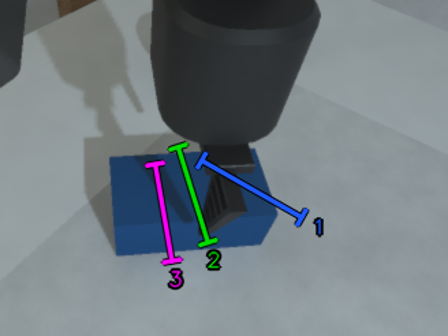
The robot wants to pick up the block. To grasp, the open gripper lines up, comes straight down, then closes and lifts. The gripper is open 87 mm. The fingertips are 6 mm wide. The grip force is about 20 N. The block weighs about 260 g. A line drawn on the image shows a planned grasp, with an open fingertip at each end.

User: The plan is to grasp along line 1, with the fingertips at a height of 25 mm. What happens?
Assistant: It slips out as the fingers close.
